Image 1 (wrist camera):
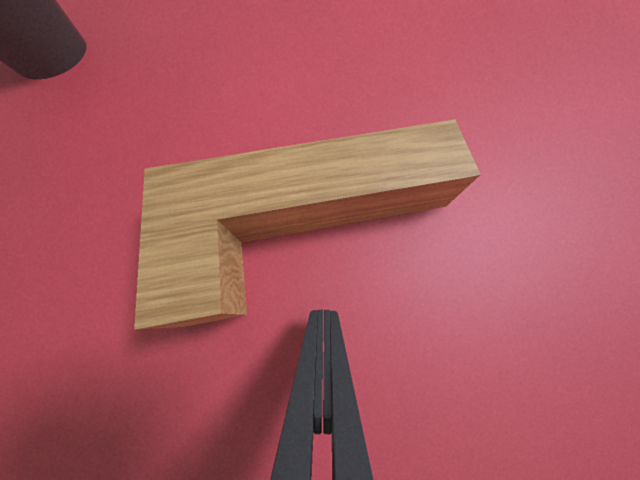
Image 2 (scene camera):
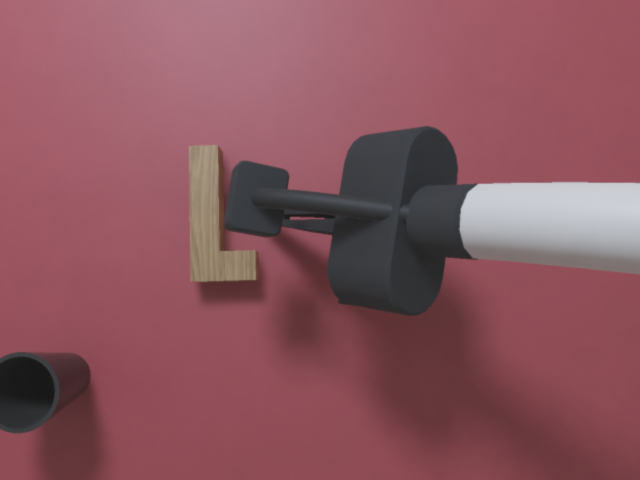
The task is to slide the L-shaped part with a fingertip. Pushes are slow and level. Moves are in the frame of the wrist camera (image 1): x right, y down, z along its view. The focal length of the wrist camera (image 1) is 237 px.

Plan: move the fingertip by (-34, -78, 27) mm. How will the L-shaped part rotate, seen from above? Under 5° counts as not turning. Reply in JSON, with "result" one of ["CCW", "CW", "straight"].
{"result": "CW"}
